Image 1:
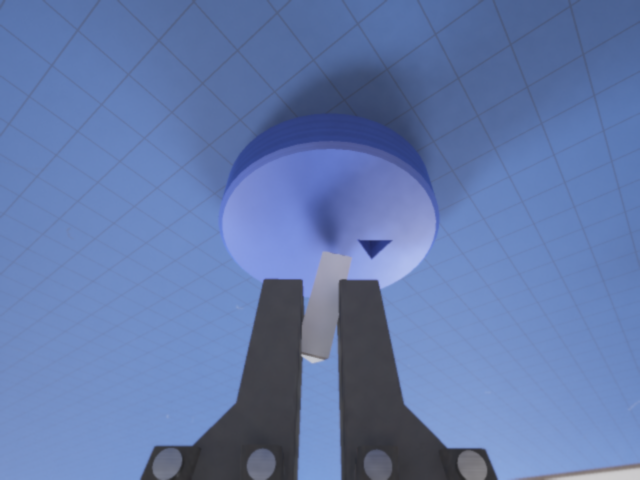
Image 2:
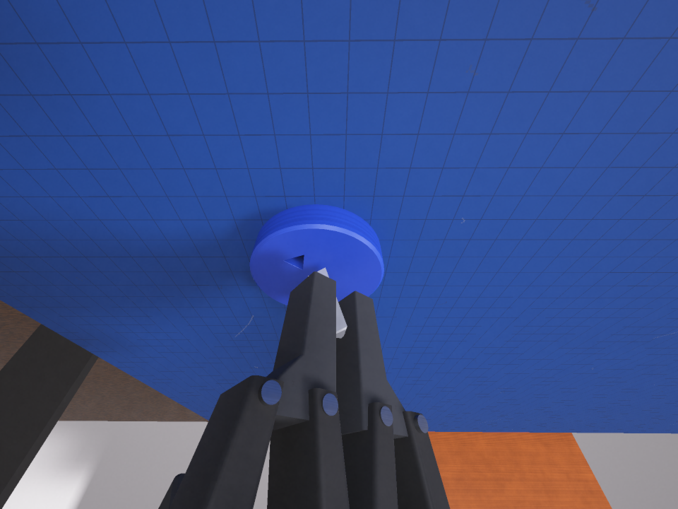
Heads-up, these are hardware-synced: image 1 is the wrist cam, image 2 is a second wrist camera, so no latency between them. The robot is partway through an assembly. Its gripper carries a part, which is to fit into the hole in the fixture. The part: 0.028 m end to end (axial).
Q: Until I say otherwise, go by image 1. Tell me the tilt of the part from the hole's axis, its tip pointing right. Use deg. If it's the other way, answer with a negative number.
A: 15
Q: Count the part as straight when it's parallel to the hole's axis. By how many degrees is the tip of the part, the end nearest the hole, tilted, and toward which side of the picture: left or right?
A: 15° to the right
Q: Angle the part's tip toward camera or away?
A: away
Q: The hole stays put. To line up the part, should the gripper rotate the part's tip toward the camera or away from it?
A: Rotate the tip 9° away from the camera.
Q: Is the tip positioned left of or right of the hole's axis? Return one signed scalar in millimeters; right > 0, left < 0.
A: -9.8
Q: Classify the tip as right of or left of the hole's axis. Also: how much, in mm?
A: Left, 9.8 mm
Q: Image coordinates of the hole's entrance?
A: (373, 246)
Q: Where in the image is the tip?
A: (337, 257)
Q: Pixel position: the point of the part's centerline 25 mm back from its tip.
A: (314, 347)
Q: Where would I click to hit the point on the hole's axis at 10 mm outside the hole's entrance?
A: (377, 276)
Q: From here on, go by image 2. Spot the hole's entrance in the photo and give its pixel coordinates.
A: (296, 262)
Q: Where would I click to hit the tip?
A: (318, 273)
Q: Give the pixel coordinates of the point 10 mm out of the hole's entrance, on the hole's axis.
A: (294, 281)
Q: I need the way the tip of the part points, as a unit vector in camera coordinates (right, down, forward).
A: [-0.29, -0.70, 0.65]
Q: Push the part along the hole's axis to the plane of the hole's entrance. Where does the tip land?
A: (318, 269)
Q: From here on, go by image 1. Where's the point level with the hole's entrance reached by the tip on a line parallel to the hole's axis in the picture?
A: (337, 250)
